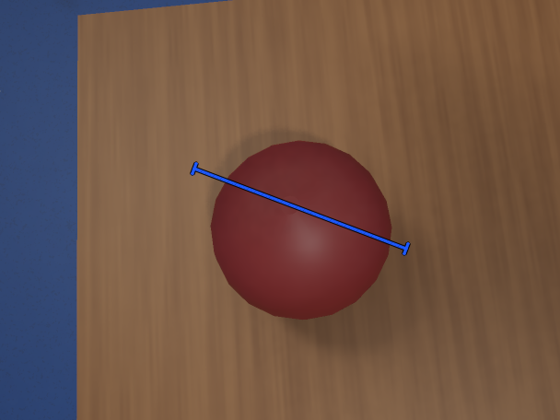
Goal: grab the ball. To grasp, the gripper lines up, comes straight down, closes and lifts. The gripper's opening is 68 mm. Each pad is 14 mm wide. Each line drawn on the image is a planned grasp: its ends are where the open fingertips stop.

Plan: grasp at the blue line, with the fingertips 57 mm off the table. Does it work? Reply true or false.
false
